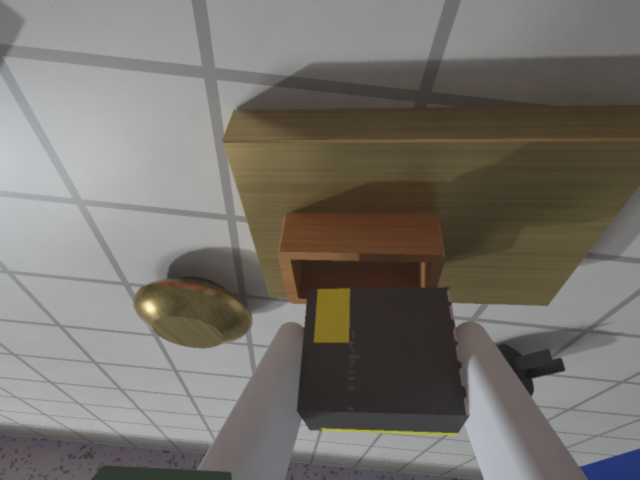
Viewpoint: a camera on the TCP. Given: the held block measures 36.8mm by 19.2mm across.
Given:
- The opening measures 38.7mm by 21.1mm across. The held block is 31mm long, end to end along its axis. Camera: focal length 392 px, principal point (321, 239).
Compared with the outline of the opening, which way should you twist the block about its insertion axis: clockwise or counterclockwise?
Twist it clockwise.
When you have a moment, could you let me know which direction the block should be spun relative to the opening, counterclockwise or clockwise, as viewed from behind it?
Clockwise
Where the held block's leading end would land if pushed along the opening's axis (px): (376, 282)
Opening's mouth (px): (359, 282)
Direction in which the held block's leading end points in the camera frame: [0.06, -0.79, 0.61]
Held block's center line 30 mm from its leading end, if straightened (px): (379, 418)
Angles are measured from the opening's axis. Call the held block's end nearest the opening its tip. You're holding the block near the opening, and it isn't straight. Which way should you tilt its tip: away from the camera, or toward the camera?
away
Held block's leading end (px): (377, 305)
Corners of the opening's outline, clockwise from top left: (290, 259), (431, 262), (421, 302), (298, 298)
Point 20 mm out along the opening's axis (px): (358, 345)
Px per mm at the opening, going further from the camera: 1.9
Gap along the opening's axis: 7.7 mm
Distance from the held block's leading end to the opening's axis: 5.1 mm
